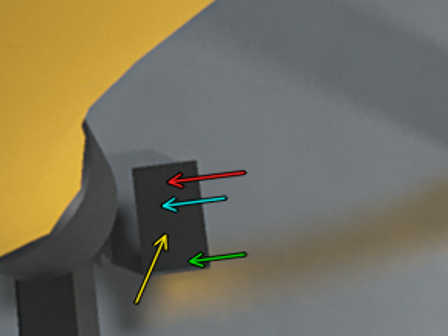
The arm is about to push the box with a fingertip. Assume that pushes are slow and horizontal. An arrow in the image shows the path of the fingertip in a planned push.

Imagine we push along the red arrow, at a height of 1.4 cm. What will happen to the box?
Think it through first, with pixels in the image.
The push goes from (244, 172) to (169, 182).
In the image, it goes mostly left.
The center of mass is at (171, 219).
The push's line passes above the center of mass.
Pushing left, above the center of mass, turns it counterclockwise.
Answer: It slides, and turns counterclockwise by about 30° (seen from above).
